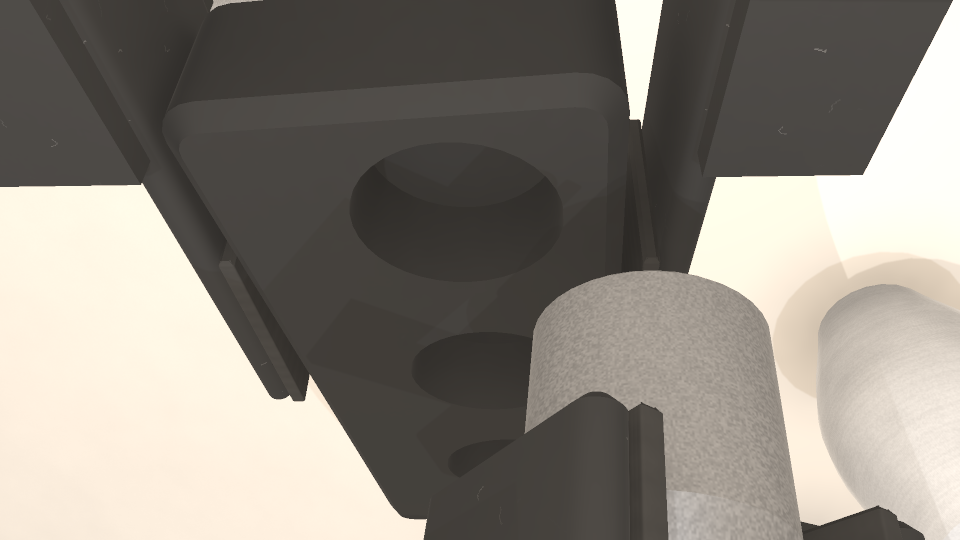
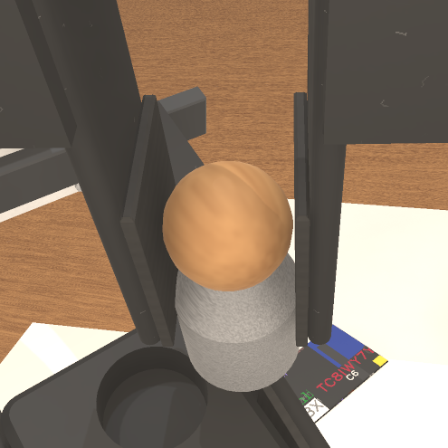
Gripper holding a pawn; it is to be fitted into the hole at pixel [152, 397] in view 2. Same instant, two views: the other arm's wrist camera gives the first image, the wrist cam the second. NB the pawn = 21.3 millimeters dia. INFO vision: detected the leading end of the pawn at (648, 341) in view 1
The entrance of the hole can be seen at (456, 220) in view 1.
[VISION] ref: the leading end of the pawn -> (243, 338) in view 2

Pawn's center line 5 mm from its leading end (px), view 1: (649, 387)
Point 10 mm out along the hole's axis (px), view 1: (451, 302)
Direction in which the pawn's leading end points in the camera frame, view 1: [0.12, -0.76, 0.64]
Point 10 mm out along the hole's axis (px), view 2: (149, 376)
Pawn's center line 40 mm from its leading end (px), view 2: (225, 208)
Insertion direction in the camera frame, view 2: [-0.07, 0.60, 0.79]
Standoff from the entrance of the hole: 12.5 mm
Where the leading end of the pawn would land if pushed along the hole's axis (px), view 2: (240, 366)
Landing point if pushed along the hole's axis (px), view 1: (635, 237)
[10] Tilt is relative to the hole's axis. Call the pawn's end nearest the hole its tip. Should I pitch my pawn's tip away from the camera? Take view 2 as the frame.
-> Yes.
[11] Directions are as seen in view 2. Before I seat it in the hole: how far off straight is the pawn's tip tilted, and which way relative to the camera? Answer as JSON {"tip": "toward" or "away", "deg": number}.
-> {"tip": "toward", "deg": 2}
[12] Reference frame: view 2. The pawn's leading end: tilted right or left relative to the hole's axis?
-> Right
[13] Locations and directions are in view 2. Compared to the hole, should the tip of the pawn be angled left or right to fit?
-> Left.
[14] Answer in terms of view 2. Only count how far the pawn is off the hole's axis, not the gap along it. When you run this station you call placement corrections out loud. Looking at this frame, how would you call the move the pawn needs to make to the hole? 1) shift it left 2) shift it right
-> 1
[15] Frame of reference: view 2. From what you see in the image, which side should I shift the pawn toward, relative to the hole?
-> The left
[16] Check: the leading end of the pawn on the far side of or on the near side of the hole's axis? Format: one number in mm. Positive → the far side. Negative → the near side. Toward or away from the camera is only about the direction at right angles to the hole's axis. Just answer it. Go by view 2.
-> 5.7
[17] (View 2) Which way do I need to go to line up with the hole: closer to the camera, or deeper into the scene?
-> Closer to the camera.
